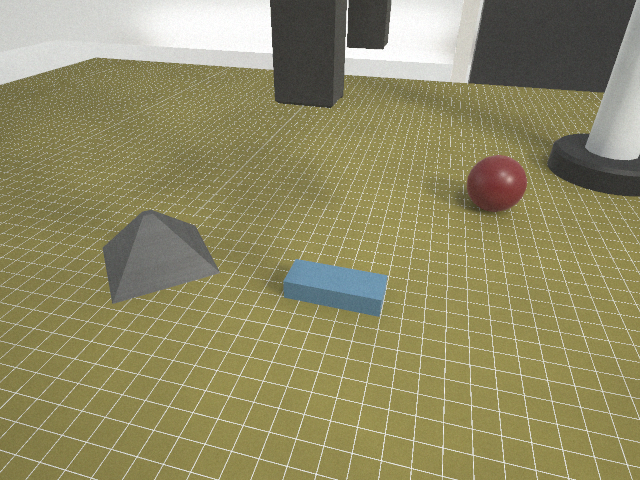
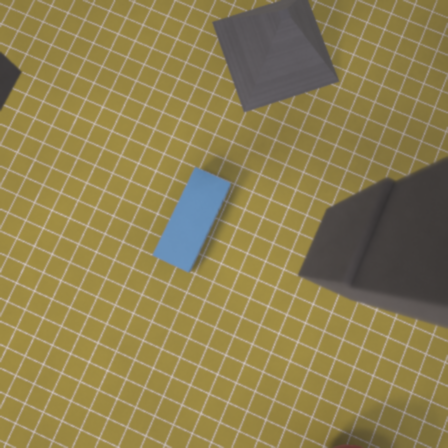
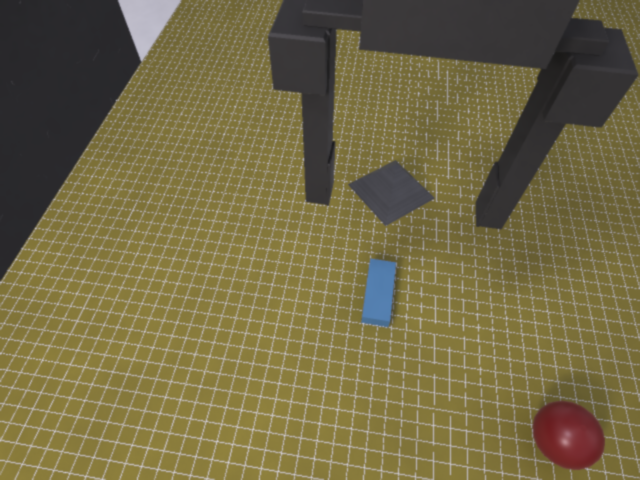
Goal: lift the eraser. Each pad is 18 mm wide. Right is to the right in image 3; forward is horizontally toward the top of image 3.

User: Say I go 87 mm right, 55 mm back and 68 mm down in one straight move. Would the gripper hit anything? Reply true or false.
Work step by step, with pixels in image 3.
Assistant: Path of the gripper's tip: [402, 204] to [529, 337]
Height above the table: 120 mm to 52 mm
Nothing is in the way.
Answer: false
